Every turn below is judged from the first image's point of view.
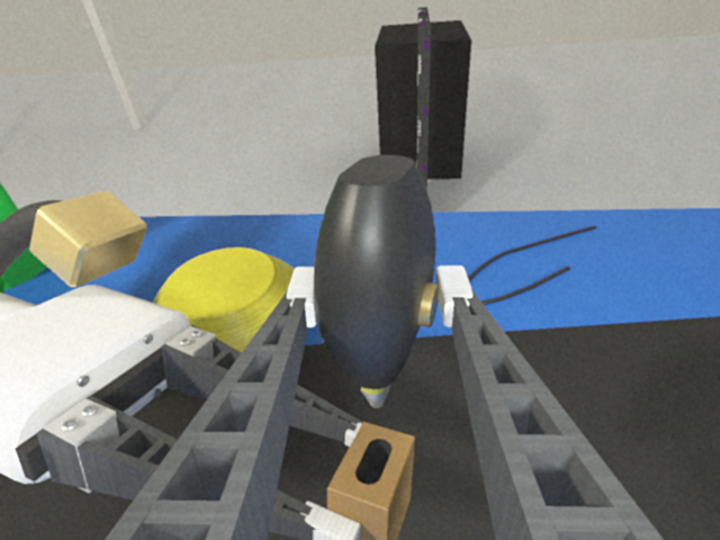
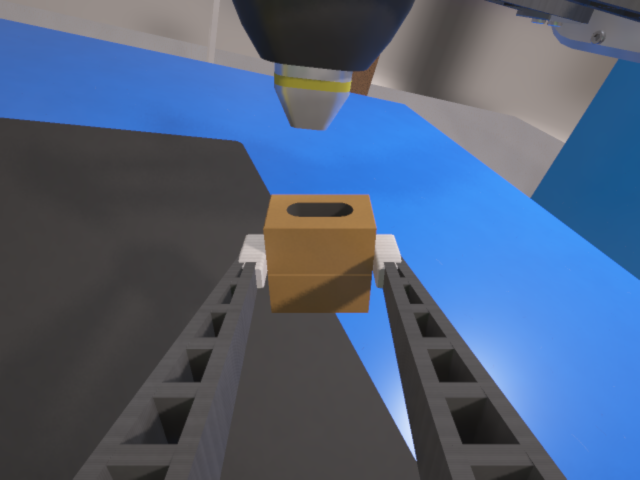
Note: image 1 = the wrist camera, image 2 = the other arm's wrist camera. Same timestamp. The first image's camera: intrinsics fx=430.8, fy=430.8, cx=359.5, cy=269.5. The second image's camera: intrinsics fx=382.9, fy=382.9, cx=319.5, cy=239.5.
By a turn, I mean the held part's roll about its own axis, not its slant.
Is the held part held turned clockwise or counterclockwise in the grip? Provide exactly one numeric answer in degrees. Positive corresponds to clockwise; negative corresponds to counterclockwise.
19

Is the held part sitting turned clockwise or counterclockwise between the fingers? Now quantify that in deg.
clockwise, 19 degrees
